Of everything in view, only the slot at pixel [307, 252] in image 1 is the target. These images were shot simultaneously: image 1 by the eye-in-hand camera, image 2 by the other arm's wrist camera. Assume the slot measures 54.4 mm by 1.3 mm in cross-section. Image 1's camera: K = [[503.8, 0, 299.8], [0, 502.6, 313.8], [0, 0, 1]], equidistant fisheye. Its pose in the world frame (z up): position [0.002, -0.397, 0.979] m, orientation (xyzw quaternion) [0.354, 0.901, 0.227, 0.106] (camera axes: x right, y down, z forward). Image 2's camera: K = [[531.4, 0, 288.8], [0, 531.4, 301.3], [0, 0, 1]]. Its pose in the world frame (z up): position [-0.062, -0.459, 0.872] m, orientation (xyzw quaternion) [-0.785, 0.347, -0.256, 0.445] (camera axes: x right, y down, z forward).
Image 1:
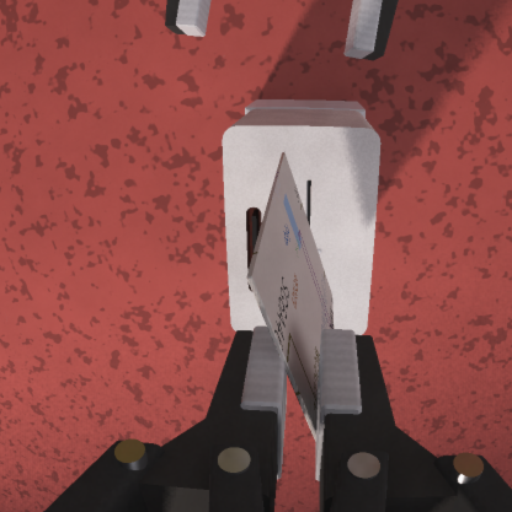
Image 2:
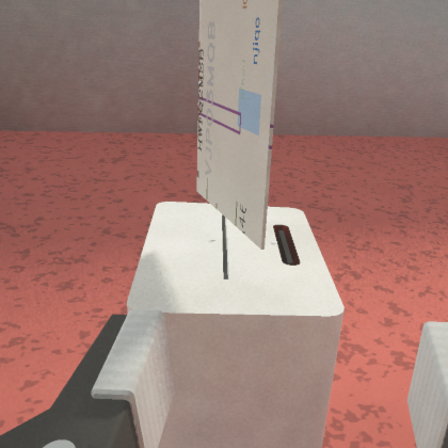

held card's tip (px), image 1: (308,227)
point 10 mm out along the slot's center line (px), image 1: (307,262)
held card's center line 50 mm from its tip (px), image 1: (305,303)
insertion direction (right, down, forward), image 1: [0.03, -0.48, 0.88]
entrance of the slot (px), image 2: (224,240)
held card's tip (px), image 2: (225,216)
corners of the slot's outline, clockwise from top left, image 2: (221,212), (225,213), (228,277), (223,277)
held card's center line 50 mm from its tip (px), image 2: (233,16)
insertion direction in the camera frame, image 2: [-0.09, 0.88, 0.47]
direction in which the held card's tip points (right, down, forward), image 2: [-0.09, 0.90, 0.43]
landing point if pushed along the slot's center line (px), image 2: (224,259)
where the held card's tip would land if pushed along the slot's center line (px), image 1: (309,215)
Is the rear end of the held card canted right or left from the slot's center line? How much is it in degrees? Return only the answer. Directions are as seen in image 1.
0 degrees
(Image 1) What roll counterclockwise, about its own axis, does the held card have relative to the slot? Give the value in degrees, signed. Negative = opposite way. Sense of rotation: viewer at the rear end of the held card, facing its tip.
18
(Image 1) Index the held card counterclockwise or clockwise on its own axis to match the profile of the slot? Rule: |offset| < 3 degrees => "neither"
clockwise
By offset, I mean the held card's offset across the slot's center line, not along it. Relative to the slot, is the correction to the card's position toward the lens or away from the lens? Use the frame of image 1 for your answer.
Away from the lens
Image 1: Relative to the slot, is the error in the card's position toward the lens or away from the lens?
Toward the lens
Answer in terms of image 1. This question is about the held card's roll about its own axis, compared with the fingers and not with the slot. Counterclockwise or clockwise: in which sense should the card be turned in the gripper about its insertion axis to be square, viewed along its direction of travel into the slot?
Clockwise
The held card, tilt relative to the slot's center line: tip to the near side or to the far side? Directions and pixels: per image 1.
near side
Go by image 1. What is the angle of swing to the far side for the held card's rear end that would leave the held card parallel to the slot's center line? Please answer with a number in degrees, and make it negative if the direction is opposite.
-3
